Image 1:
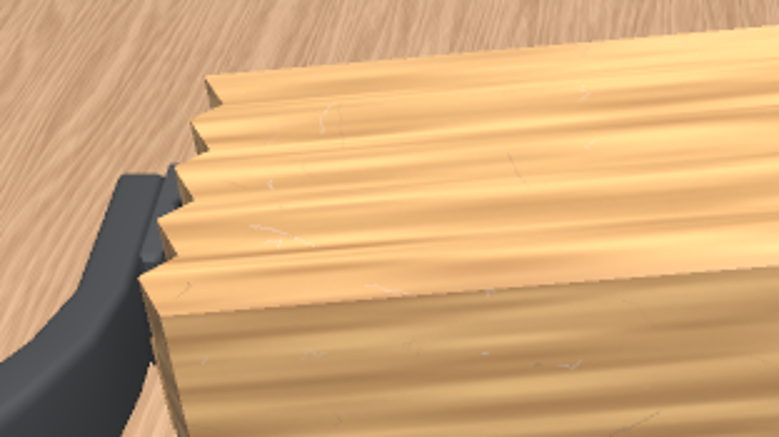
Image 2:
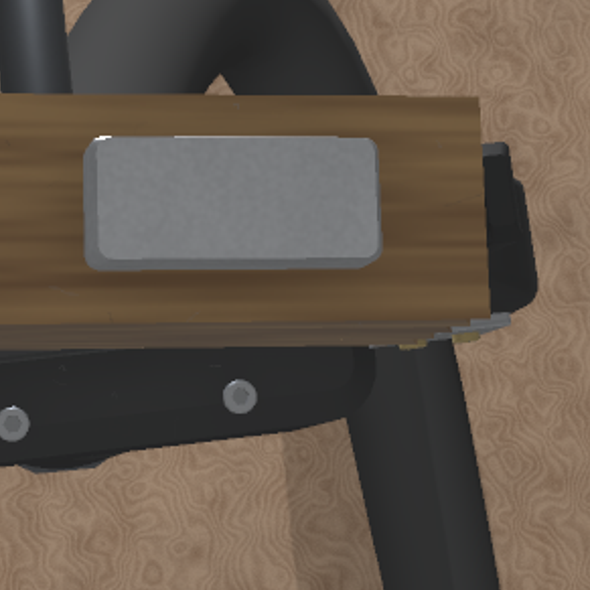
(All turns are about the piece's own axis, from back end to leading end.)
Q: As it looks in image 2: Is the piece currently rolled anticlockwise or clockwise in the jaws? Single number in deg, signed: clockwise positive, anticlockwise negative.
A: 6
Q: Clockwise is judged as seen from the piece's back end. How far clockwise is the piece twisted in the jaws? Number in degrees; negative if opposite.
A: -6
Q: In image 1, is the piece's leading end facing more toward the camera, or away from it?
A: away
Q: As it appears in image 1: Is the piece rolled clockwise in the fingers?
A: no
